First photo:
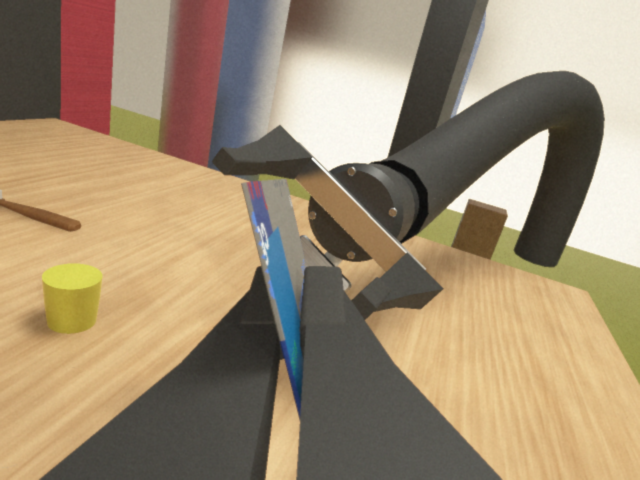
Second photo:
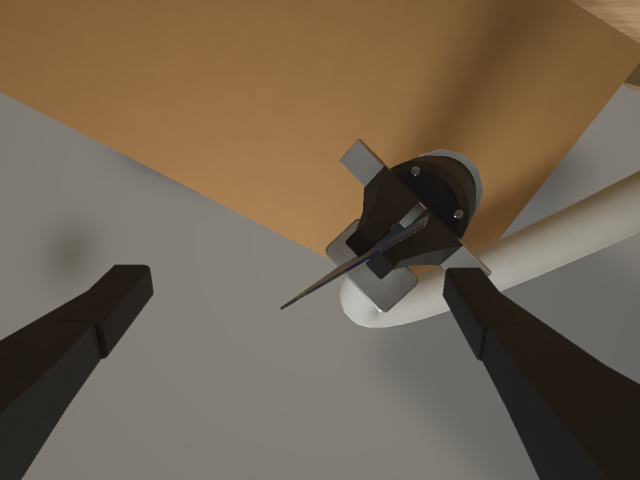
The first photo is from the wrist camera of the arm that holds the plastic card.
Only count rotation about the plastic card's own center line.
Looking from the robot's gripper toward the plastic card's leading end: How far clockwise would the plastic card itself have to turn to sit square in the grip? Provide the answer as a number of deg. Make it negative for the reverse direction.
13

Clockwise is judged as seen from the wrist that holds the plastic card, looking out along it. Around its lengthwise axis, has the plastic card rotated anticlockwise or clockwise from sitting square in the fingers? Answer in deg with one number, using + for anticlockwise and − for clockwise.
13

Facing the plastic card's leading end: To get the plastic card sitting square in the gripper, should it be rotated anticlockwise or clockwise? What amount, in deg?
anticlockwise, 13 degrees
